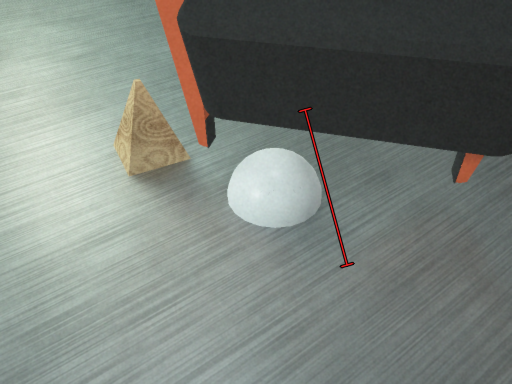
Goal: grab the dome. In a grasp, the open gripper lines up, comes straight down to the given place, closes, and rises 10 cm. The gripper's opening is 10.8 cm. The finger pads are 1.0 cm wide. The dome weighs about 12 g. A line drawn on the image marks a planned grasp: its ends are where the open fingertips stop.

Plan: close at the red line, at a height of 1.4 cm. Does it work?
No.
